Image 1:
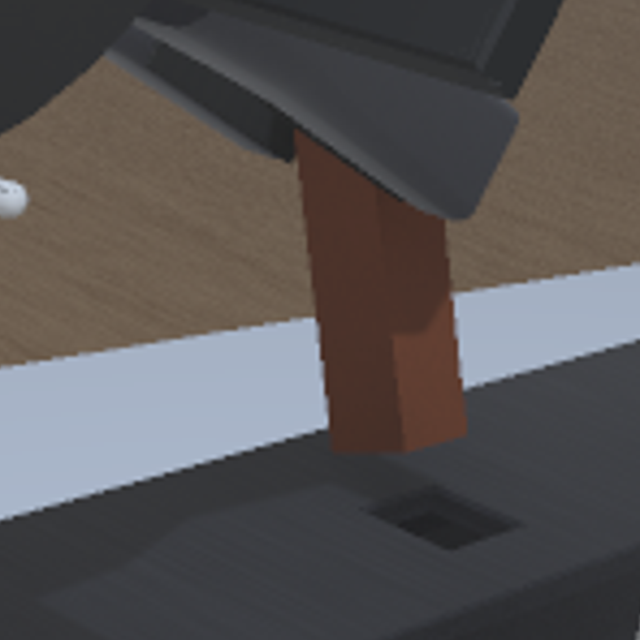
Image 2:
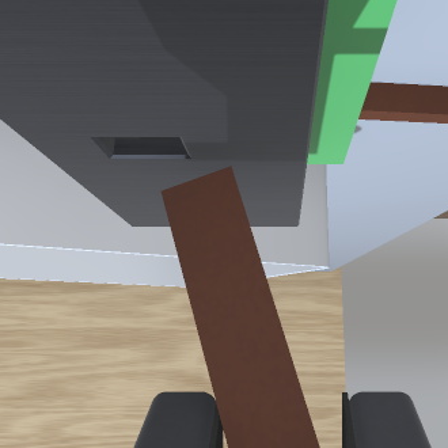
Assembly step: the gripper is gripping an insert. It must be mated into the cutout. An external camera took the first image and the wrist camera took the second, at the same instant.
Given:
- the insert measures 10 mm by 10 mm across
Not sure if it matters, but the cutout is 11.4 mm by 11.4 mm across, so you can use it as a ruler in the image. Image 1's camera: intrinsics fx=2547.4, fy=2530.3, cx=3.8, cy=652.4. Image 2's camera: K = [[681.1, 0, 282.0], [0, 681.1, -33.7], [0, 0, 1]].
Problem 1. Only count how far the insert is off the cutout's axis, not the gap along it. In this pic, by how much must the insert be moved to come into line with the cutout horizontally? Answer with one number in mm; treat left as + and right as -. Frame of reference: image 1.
-5 mm
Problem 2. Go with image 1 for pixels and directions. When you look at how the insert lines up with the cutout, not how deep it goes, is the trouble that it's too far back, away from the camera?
Yes
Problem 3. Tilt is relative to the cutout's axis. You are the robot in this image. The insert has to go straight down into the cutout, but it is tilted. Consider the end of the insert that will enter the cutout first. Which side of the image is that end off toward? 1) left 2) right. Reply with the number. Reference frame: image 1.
2
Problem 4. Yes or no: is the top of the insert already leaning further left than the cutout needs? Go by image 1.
yes
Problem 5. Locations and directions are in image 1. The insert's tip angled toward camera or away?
toward
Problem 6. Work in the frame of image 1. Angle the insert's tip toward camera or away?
away
